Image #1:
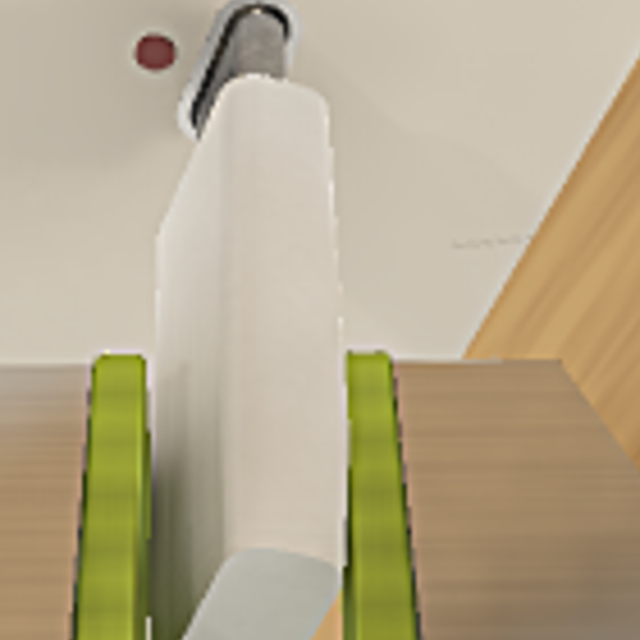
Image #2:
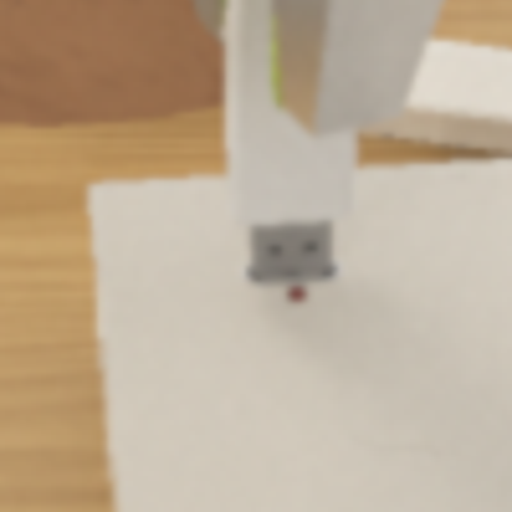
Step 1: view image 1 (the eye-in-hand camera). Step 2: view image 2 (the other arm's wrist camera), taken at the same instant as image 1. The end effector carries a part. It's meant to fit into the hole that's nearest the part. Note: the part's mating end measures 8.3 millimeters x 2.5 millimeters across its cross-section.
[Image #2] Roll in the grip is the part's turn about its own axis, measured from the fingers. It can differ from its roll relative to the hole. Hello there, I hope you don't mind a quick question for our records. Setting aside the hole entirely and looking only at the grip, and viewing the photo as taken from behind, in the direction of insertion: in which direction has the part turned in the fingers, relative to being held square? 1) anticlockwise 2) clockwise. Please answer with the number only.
2

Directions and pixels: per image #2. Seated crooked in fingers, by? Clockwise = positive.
+19°

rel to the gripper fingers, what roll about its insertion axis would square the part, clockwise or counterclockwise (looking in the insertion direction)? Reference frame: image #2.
counterclockwise
